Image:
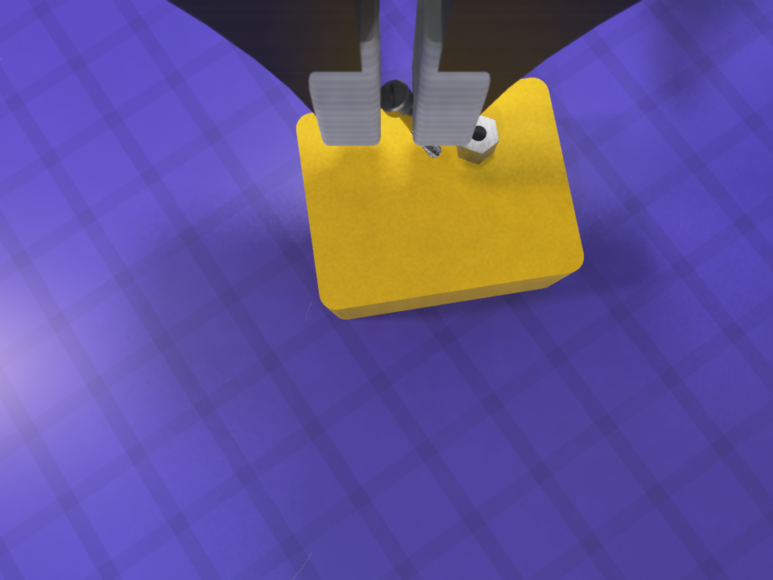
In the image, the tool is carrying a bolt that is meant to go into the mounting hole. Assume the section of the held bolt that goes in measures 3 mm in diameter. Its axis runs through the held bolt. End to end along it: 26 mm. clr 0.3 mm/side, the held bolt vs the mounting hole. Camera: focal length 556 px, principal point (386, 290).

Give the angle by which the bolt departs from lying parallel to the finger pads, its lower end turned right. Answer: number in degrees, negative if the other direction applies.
21
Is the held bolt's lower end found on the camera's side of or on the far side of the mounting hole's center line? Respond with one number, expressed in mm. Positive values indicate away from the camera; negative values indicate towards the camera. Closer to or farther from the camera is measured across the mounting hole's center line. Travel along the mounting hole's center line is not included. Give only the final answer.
-7
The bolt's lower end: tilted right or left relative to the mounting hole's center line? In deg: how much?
Right, 19°
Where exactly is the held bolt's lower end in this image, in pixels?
(434, 151)
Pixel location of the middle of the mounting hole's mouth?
(478, 133)
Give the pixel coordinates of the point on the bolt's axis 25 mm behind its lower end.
(394, 97)
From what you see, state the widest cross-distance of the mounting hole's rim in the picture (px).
17 px
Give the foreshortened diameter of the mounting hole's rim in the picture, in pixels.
16 px
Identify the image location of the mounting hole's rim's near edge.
(476, 141)
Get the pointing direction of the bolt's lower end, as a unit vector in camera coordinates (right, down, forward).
[0.35, 0.14, 0.92]
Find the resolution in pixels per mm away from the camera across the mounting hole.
4.4
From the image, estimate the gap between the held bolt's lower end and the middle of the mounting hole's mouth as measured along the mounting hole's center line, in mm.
2 mm
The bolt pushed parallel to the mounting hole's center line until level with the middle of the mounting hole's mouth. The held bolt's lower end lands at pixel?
(434, 155)
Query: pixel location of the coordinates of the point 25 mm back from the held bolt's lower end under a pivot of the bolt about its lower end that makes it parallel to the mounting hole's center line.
(444, 92)
